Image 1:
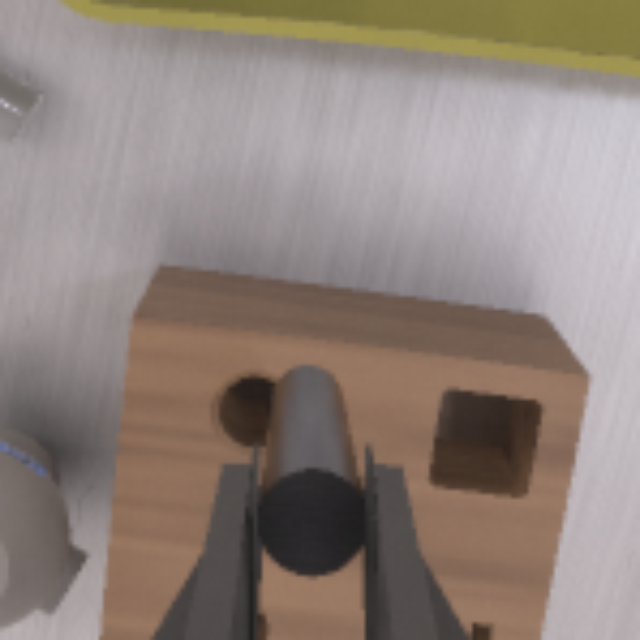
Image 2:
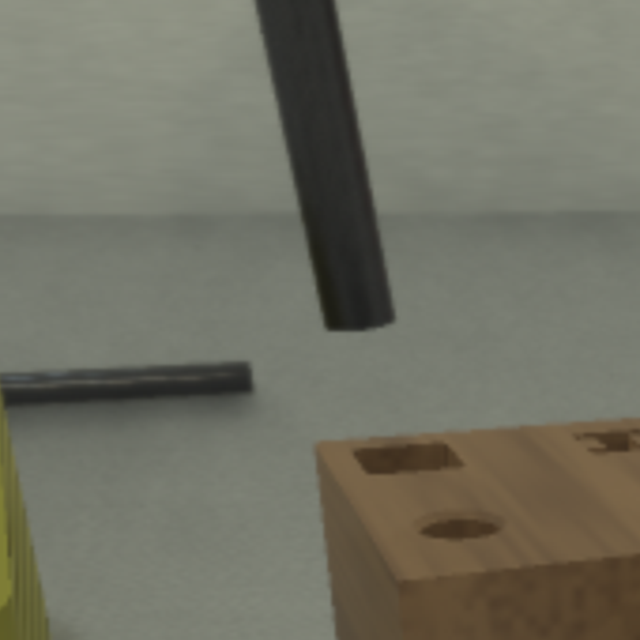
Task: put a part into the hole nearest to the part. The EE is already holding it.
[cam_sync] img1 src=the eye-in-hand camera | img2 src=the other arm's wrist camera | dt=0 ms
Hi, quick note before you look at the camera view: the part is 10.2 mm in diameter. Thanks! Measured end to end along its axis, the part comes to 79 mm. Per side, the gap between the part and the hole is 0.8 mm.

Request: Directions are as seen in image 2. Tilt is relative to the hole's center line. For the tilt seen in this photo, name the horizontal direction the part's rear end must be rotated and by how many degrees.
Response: Right, 6°
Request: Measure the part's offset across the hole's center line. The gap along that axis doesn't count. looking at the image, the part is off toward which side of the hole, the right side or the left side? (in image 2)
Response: the left side
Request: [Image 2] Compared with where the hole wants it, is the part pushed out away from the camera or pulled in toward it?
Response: Pushed out
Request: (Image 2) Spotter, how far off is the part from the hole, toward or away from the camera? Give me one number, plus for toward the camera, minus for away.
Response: -5 mm
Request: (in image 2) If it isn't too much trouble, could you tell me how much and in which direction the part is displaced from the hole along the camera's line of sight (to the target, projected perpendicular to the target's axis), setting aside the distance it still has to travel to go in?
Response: 5 mm away from the camera
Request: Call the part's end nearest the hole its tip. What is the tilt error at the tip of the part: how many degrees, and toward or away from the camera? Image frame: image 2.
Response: 2° away from the camera
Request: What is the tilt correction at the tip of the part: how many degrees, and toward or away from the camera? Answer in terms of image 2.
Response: 2° toward the camera
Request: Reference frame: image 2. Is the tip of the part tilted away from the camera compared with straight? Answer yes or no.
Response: yes
